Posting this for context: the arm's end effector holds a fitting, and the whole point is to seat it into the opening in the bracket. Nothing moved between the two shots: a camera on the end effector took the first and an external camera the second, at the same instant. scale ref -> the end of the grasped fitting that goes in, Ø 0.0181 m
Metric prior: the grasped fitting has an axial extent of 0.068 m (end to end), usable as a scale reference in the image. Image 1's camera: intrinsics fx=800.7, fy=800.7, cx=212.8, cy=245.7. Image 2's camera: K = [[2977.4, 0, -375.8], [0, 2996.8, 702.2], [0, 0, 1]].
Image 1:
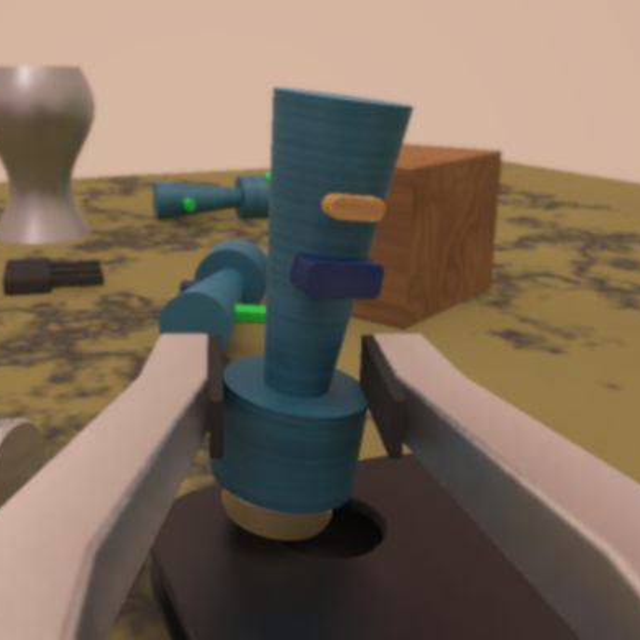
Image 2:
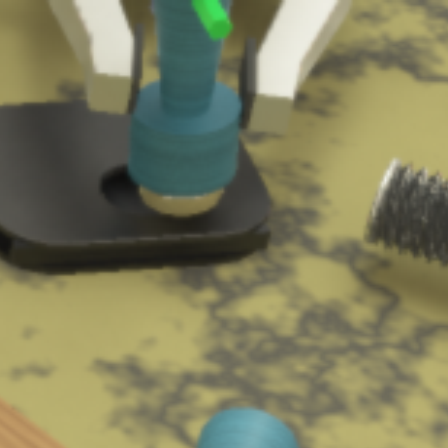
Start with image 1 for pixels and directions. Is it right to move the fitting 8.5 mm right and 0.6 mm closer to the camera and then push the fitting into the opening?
No. Swing the fitting's top 7° left, pivoting on its tip. Then make that move, and slide it straight in.
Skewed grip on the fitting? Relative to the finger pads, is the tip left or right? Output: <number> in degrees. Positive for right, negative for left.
-7
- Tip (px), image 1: (275, 508)
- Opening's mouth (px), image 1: (326, 523)
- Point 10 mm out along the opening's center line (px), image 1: (328, 467)
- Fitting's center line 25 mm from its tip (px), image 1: (298, 369)
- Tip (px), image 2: (180, 192)
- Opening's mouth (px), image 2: (142, 189)
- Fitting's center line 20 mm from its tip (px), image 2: (185, 115)
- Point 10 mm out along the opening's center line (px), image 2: (149, 152)
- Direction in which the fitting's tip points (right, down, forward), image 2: [0.08, 0.73, 0.68]
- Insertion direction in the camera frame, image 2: [-0.05, 0.71, 0.71]
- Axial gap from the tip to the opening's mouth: 1.6 mm
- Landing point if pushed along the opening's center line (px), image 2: (179, 198)
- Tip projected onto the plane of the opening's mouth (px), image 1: (275, 517)
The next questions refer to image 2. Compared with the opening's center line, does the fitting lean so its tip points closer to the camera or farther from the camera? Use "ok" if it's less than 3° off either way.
ok
